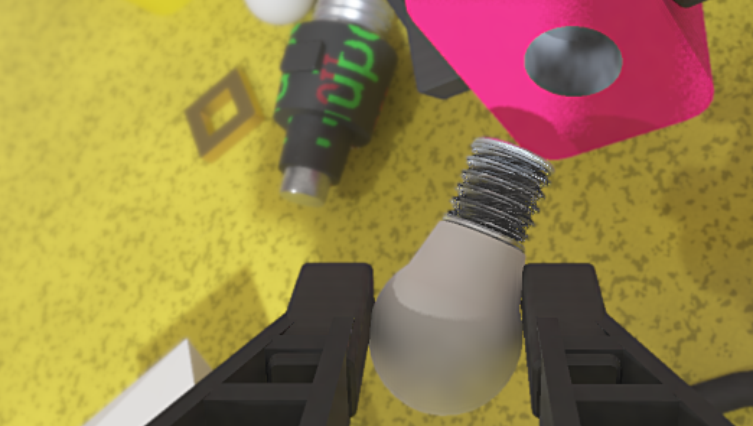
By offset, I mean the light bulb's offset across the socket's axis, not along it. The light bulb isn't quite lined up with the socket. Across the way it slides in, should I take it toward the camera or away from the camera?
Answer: toward
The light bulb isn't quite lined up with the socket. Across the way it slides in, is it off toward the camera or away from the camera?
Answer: away
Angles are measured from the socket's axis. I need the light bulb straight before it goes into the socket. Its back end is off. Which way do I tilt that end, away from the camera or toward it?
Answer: Toward the camera.
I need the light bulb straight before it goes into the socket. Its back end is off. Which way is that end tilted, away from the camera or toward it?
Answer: Away from the camera.
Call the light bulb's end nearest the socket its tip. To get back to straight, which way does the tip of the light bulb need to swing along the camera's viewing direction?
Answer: Away from the camera
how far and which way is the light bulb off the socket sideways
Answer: 7.1 mm left
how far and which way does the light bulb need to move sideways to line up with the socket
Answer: 7.1 mm right
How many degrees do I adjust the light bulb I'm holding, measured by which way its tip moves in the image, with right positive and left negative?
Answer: -17°
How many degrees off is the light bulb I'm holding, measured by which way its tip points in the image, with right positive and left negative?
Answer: 17°
